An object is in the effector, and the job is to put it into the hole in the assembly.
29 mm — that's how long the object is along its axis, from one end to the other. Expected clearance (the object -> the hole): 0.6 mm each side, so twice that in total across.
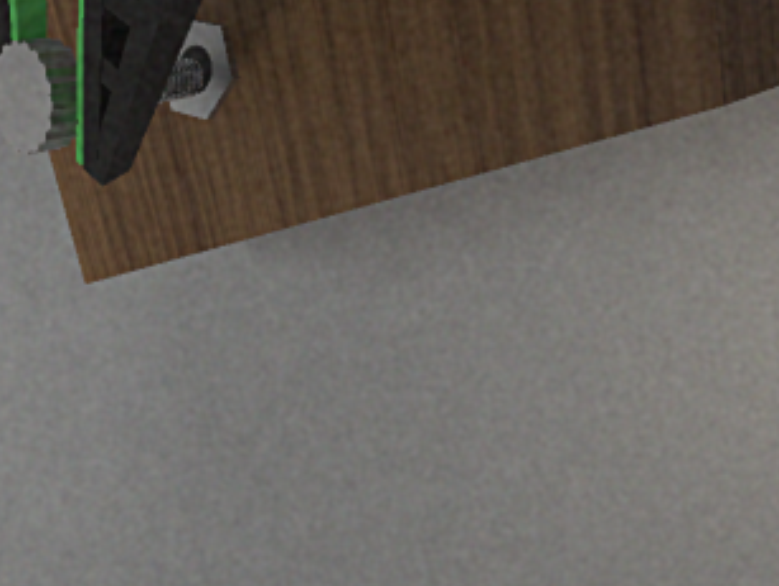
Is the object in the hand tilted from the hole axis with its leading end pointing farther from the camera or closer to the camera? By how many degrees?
1° closer
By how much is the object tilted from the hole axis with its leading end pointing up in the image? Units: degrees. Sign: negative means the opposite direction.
0
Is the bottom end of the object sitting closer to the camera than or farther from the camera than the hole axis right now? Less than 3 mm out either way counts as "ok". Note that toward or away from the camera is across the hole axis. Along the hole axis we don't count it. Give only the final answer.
ok
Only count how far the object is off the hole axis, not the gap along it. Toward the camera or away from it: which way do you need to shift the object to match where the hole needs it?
Away
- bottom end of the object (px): (190, 78)
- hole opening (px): (194, 70)
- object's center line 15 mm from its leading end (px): (108, 88)
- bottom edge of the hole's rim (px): (195, 94)
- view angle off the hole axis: 41°
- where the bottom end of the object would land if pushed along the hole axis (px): (207, 76)
